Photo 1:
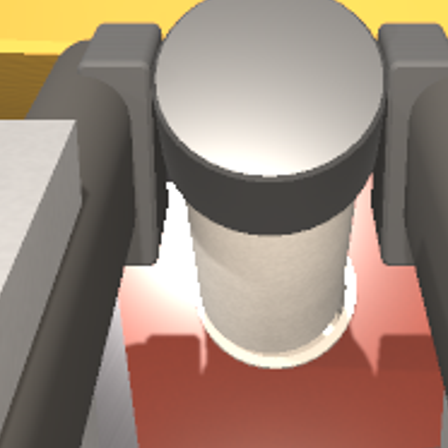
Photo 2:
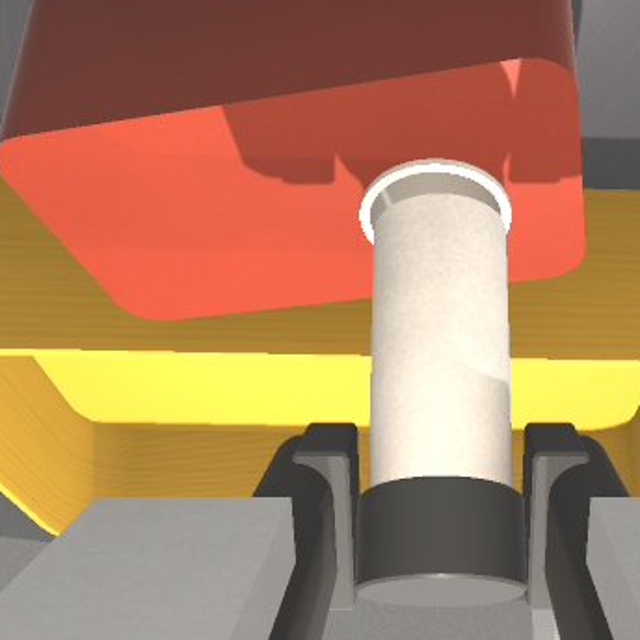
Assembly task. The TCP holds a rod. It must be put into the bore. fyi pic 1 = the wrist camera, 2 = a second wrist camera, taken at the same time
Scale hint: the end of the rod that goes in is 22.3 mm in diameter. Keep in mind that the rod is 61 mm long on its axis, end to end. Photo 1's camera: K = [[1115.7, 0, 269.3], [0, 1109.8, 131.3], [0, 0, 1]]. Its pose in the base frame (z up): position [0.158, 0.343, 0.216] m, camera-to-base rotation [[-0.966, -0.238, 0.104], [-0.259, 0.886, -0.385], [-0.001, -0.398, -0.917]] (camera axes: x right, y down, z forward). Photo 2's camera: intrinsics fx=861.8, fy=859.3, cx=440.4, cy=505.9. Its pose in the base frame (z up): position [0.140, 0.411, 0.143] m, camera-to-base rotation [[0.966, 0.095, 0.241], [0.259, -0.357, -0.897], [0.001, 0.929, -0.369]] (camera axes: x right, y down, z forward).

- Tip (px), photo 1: [271, 284]
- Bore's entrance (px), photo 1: [275, 287]
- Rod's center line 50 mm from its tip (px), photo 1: [269, 126]
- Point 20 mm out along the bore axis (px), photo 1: [276, 249]
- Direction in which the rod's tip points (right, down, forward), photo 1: [0.00, 0.49, 0.87]
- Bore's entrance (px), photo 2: [435, 219]
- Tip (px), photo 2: [439, 234]
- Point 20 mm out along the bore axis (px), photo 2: [435, 318]
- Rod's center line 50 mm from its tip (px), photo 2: [440, 520]
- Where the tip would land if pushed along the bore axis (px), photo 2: [439, 217]
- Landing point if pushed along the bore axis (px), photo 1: [271, 290]
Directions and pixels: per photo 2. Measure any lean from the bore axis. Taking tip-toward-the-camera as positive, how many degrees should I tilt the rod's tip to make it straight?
-6.0 degrees
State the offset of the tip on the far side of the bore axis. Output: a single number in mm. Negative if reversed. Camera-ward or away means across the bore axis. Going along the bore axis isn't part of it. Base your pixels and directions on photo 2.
-0.6
